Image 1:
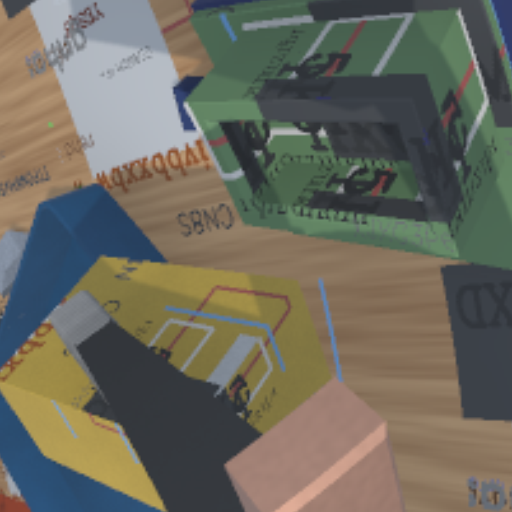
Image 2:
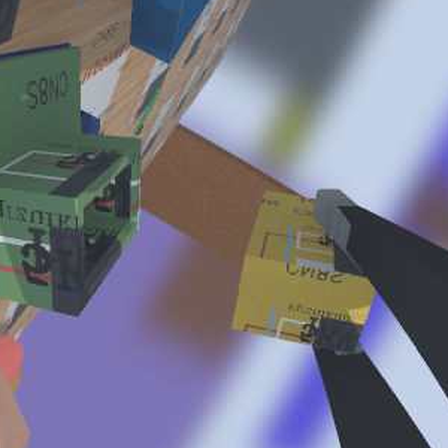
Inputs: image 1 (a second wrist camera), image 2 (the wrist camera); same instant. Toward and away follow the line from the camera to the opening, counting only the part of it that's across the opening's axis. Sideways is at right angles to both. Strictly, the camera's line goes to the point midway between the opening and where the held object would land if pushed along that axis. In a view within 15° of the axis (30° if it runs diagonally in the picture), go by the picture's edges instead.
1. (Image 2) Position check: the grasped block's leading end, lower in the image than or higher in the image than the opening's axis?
lower

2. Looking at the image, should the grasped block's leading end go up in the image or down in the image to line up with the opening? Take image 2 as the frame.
up

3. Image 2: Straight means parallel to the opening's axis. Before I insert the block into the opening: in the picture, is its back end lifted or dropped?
Dropped

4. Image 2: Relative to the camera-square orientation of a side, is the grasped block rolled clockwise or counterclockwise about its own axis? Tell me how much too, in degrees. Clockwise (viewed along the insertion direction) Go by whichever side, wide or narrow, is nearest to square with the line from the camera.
counterclockwise, 27°

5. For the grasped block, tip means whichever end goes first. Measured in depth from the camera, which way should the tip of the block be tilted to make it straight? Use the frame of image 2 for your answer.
Toward the camera

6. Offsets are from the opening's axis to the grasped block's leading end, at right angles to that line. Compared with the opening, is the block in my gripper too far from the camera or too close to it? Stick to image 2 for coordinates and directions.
It's too close to the camera.

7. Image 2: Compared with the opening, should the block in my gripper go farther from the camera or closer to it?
It should go farther from the camera.
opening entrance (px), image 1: (315, 173)
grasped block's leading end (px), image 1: (211, 312)
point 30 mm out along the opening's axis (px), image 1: (246, 269)
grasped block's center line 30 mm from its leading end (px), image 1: (118, 431)
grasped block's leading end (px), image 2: (251, 251)
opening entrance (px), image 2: (114, 217)
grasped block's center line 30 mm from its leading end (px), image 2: (345, 270)
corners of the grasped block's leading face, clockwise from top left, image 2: (264, 190), (255, 249), (230, 328), (244, 254)
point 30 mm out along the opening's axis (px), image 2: (205, 230)
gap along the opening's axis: 45.0 mm
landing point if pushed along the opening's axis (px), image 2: (111, 230)
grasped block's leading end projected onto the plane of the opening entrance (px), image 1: (323, 161)

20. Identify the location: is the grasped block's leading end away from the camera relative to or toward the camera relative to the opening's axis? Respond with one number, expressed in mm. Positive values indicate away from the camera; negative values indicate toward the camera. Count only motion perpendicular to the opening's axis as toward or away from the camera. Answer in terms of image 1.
-4.8

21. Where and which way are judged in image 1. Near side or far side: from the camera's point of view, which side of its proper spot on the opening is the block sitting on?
Near side
